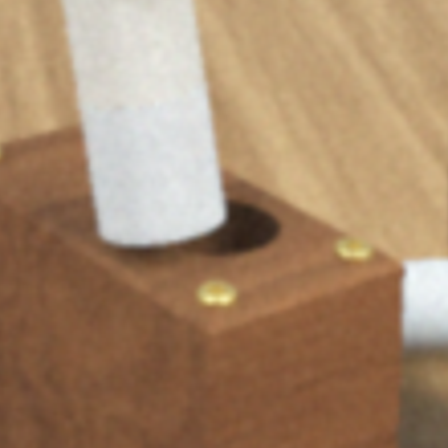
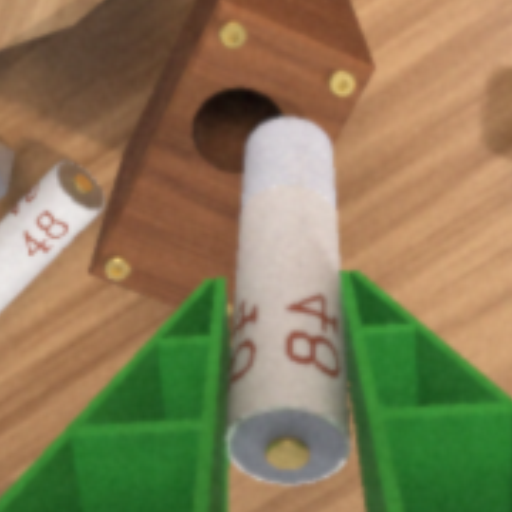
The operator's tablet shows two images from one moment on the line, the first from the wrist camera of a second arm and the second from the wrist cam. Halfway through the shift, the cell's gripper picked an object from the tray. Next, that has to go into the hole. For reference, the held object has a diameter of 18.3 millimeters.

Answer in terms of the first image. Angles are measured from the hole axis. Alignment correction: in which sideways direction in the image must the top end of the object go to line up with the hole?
Right
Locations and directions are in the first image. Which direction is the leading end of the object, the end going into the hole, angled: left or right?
right
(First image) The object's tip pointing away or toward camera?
toward
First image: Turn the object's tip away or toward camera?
away
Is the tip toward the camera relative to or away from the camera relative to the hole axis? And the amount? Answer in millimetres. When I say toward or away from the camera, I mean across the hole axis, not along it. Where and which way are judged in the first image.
Toward, 8 mm
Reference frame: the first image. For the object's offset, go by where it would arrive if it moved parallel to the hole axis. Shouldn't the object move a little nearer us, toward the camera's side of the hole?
No
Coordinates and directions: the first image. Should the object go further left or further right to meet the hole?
right
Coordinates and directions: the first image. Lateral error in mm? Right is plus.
-7 mm
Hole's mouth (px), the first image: [213, 226]
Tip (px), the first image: [163, 226]
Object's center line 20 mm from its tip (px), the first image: [142, 93]
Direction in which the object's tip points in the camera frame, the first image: [0.15, 0.98, 0.15]
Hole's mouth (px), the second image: [239, 131]
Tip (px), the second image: [288, 151]
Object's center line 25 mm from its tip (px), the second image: [288, 239]
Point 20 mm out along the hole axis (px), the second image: [238, 178]
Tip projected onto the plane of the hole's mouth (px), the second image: [288, 143]
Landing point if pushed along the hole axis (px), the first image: [162, 248]
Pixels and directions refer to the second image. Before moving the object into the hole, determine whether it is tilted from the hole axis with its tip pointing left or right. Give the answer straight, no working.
Right
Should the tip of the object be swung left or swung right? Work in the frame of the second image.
It should be swung left.
